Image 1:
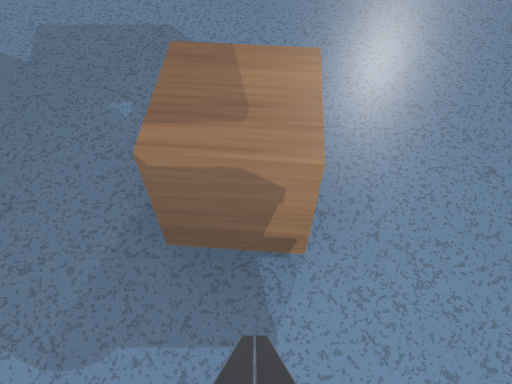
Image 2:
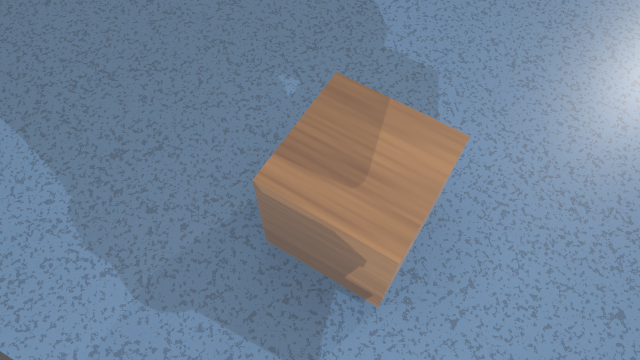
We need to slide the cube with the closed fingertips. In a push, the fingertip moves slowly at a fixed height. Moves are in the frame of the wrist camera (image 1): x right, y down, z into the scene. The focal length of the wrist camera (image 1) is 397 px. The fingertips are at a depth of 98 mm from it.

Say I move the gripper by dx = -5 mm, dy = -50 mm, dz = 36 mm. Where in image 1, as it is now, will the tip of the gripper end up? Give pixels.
(241, 170)

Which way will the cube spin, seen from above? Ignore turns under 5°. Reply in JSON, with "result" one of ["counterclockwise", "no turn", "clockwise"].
{"result": "no turn"}
